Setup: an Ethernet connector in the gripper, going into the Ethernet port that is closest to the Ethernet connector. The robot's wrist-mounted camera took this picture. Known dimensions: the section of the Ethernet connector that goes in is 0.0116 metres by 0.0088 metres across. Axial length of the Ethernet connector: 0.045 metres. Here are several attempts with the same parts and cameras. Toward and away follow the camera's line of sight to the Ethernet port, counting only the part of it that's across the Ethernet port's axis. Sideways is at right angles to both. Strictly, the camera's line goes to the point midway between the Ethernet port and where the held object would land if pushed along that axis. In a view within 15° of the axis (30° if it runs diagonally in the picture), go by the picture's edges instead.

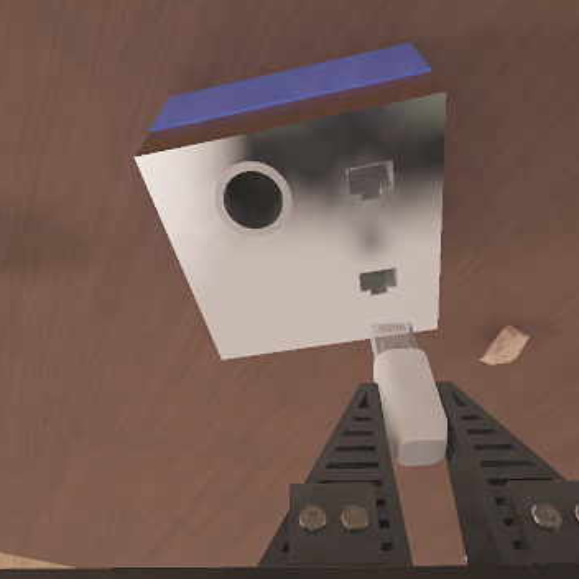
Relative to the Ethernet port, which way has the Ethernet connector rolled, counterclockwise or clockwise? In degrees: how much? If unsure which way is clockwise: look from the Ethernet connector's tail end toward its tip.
7 deg clockwise

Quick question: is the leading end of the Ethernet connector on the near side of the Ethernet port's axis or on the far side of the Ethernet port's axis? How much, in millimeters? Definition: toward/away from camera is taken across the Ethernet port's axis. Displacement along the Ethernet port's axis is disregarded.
2 mm to the far side

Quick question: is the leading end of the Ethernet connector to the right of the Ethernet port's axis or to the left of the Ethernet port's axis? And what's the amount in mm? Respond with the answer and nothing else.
0 mm
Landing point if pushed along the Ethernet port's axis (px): (379, 283)

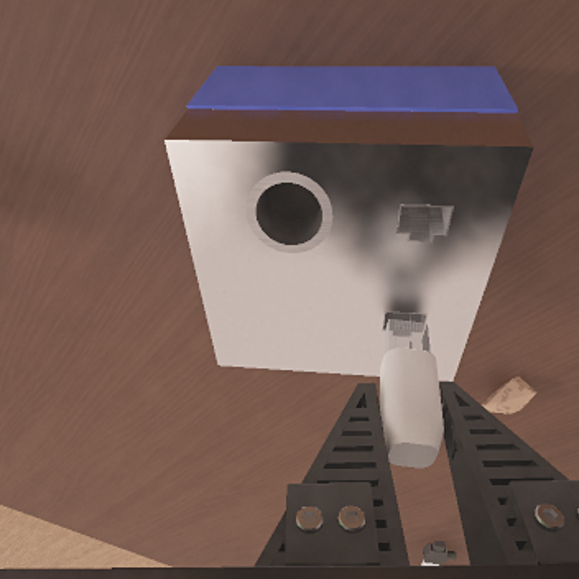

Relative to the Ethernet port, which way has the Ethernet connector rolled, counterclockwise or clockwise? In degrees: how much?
4 deg clockwise

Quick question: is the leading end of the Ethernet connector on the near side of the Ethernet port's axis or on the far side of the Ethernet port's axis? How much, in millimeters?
2 mm to the near side

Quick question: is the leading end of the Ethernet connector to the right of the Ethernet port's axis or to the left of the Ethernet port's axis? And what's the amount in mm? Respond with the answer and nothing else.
0 mm
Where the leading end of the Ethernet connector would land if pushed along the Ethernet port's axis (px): (405, 318)

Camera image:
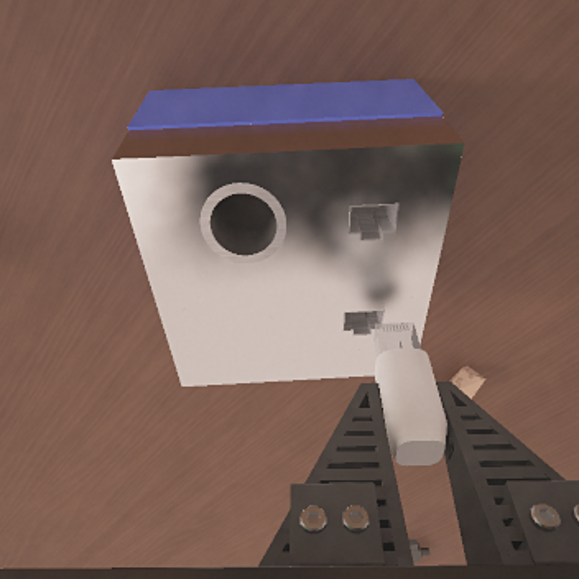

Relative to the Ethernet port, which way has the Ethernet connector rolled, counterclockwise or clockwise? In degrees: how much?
1 deg counterclockwise

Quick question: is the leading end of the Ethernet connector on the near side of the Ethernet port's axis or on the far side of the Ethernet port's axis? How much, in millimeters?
1 mm to the near side

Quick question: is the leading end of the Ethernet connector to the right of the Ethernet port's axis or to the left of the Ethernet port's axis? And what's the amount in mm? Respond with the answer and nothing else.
8 mm right
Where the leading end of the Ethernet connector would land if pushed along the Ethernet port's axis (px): (387, 312)

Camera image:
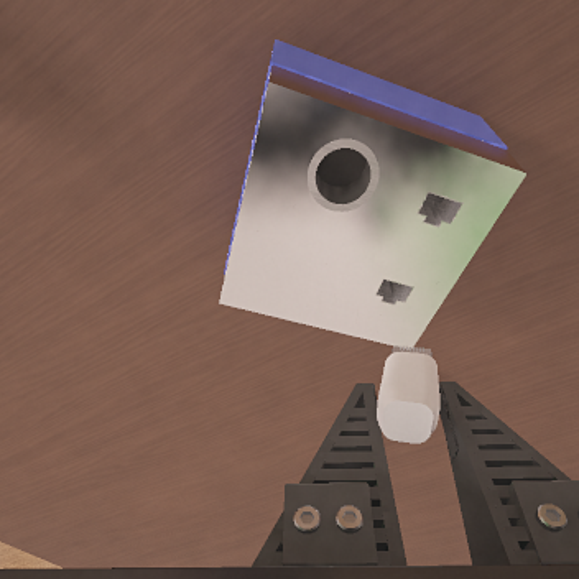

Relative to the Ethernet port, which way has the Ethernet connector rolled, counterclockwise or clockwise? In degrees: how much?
19 deg counterclockwise

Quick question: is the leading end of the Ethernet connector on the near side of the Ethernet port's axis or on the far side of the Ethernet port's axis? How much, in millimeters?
5 mm to the near side
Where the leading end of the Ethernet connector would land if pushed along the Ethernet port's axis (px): (392, 281)

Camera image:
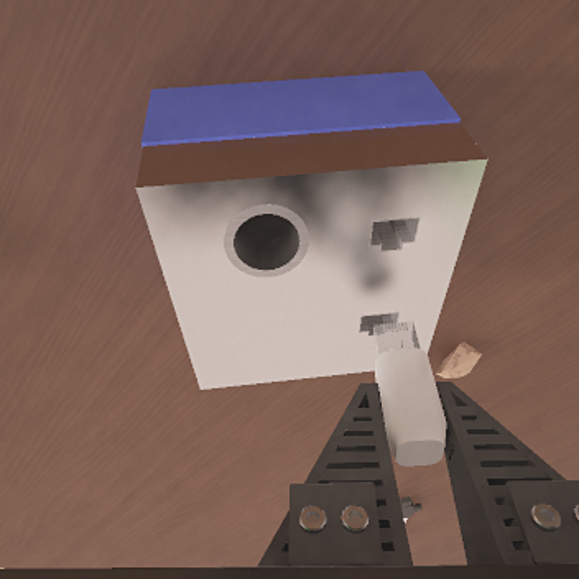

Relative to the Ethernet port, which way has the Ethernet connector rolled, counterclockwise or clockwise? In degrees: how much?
6 deg counterclockwise

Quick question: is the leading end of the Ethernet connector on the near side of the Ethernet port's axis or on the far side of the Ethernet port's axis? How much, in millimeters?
7 mm to the near side

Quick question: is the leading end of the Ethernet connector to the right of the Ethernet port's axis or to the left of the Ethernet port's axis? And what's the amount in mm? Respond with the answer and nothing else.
3 mm right
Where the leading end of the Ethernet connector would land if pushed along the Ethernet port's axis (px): (384, 305)

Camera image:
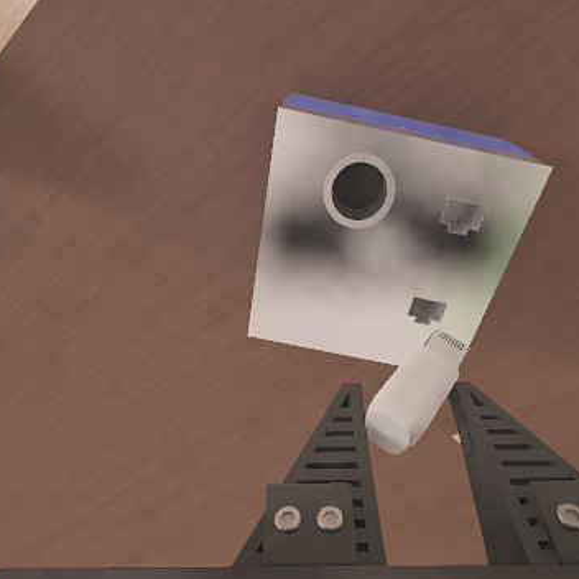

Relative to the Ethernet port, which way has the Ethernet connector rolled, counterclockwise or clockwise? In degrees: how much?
7 deg clockwise

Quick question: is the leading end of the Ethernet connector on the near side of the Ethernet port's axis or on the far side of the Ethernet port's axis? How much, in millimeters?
3 mm to the near side

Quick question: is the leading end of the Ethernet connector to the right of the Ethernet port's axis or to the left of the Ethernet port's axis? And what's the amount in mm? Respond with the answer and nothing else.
3 mm right
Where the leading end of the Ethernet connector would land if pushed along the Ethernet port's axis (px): (431, 299)

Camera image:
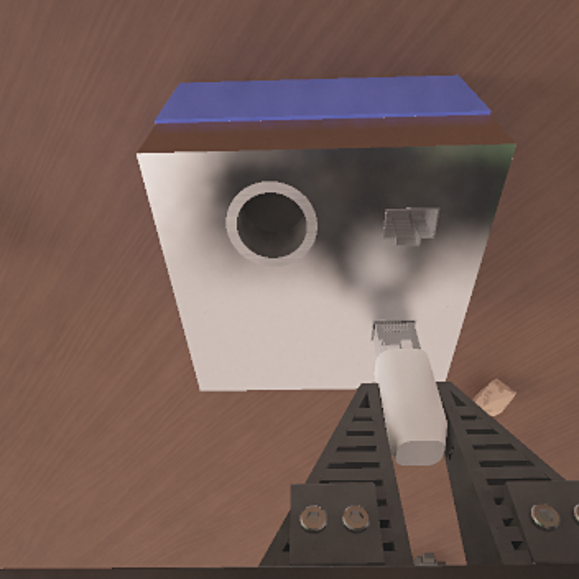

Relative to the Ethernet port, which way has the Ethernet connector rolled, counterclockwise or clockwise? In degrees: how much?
0 deg

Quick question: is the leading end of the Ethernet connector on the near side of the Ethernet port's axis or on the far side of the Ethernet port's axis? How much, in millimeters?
0 mm

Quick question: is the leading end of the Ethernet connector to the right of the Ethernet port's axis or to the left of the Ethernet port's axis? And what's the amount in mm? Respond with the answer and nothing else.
0 mm
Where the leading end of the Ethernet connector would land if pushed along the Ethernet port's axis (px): (393, 330)

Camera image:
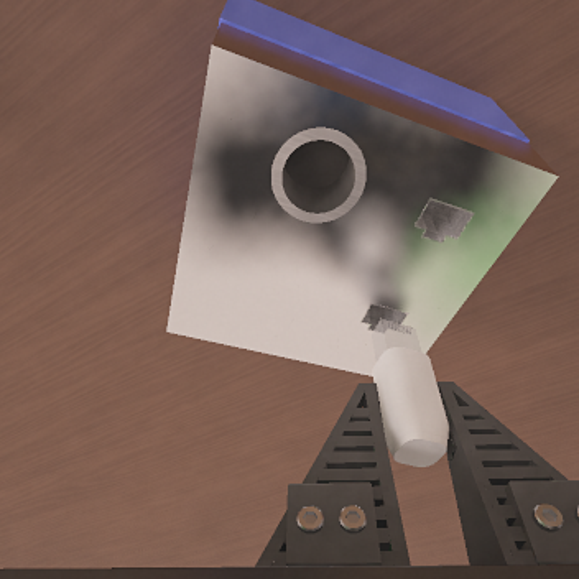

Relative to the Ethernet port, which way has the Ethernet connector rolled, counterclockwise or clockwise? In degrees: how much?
1 deg clockwise

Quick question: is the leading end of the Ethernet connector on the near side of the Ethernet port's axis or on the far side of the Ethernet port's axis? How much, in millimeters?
1 mm to the far side

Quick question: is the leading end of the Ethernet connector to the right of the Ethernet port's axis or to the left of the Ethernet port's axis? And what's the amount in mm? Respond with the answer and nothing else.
2 mm right
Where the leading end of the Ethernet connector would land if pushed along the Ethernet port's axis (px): (390, 318)
